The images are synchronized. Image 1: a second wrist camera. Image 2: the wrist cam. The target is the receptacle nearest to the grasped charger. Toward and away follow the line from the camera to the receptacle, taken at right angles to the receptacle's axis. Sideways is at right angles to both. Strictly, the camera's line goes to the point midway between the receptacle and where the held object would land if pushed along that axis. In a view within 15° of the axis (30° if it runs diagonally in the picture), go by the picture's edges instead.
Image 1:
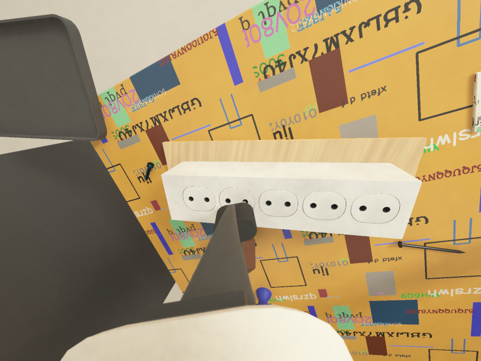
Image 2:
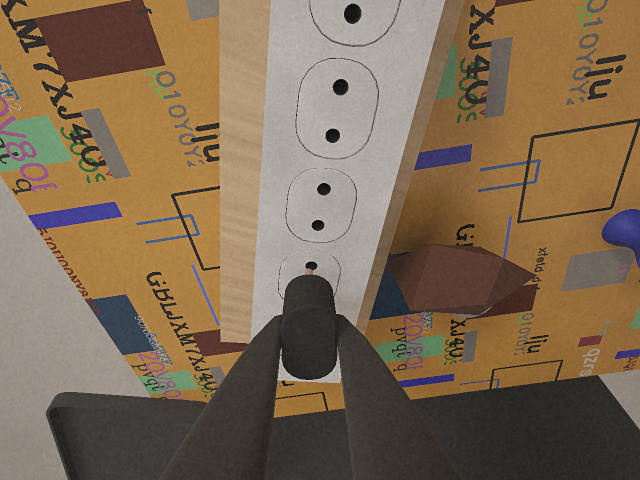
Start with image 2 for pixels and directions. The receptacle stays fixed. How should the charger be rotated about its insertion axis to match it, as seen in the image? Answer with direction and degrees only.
clockwise 7 degrees
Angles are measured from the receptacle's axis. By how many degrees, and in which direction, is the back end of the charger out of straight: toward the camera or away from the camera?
14°, toward the camera
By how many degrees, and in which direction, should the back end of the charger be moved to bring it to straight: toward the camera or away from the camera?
14°, away from the camera
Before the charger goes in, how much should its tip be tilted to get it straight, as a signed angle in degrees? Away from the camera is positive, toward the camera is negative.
-14°
